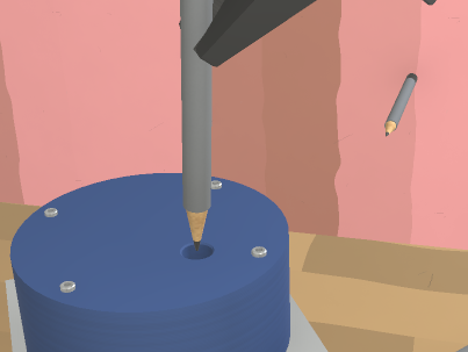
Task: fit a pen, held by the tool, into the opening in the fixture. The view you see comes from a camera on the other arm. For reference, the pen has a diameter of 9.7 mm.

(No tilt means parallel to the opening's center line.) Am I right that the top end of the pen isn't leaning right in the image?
No

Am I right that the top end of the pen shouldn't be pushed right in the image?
Yes

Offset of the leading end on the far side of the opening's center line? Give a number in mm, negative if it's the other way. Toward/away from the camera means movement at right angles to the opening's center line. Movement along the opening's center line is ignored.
0.1

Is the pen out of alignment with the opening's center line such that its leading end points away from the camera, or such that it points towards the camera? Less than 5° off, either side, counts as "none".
Away

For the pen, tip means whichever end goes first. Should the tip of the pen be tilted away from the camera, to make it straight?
No
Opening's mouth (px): [197, 250]
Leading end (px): [196, 250]
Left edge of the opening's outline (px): [181, 251]
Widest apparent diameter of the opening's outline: 31 px
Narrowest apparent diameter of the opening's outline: 16 px
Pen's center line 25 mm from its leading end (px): [196, 193]
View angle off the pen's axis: 50°
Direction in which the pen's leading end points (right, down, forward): [0.03, 0.82, 0.57]
